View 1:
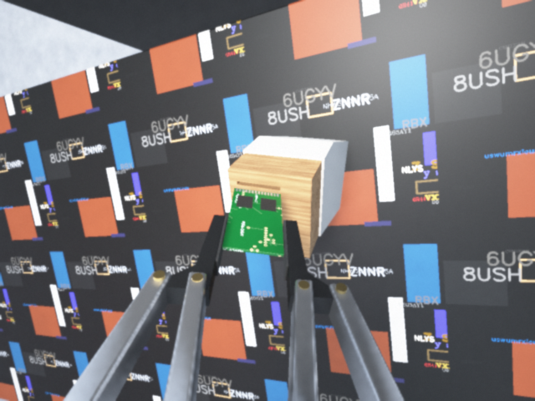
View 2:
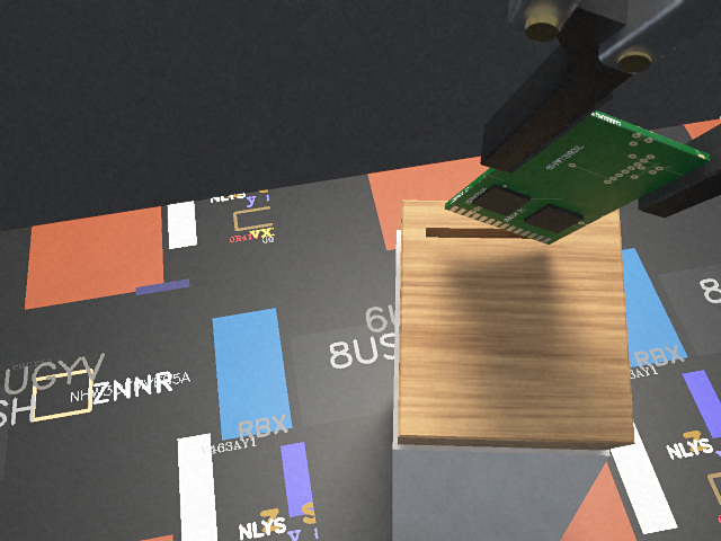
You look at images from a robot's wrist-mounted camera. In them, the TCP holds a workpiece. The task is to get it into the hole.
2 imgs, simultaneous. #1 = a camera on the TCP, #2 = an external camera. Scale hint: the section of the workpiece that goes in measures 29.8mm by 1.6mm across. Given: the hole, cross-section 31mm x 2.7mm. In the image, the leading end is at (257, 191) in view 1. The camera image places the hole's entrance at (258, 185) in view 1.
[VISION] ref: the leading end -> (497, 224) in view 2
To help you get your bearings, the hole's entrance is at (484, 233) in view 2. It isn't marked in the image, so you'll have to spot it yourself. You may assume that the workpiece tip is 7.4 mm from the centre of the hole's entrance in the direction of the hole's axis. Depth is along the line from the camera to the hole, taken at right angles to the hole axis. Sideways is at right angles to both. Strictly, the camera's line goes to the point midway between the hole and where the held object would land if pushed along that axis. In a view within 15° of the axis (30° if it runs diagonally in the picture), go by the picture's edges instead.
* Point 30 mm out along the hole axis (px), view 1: (238, 209)
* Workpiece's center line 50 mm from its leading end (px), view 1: (253, 241)
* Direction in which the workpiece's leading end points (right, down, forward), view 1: [0.02, -0.52, 0.85]
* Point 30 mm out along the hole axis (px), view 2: (498, 191)
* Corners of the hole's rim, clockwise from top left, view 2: (425, 227), (543, 229), (544, 238), (425, 237)
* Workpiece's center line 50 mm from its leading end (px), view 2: (615, 149)
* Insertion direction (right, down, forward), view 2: [0.05, 0.28, 0.96]
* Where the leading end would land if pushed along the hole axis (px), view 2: (494, 233)
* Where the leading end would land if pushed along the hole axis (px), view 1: (261, 186)
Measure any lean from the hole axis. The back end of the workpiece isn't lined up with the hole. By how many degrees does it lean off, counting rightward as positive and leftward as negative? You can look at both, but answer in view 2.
+19°
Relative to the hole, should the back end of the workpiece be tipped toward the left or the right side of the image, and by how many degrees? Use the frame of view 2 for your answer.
Toward the left side, 19 degrees
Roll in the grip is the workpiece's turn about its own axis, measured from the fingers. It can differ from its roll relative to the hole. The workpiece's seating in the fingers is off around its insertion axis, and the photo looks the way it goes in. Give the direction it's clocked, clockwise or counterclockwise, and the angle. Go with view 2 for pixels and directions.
clockwise, 4°
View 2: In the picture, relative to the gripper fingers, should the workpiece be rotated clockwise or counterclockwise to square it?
It should be rotated counterclockwise.
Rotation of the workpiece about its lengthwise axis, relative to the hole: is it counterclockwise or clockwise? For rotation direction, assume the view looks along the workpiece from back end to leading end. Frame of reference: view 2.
Clockwise
